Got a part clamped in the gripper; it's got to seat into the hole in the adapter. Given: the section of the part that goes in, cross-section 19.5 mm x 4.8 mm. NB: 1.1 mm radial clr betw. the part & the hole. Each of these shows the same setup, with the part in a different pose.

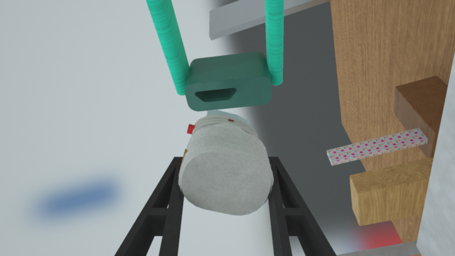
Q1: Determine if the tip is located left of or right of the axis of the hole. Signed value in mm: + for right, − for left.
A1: 5.5
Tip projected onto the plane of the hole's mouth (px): [226, 100]
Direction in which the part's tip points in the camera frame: [0.00, -0.37, 0.93]

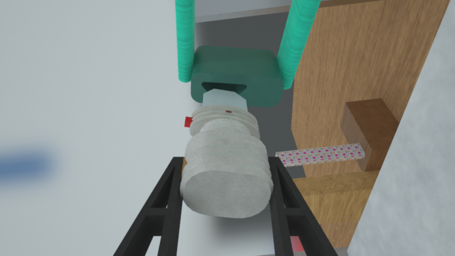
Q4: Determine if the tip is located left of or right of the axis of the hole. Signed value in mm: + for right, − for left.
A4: 0.0
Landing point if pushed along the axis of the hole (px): [223, 89]
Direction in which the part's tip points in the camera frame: [-0.02, -0.58, 0.81]

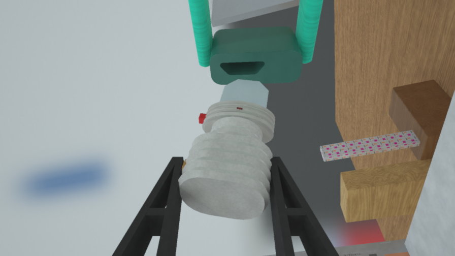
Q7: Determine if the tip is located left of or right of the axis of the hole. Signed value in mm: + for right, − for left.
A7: 2.7
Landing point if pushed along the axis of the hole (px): [248, 69]
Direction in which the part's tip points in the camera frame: [0.18, -0.67, 0.72]
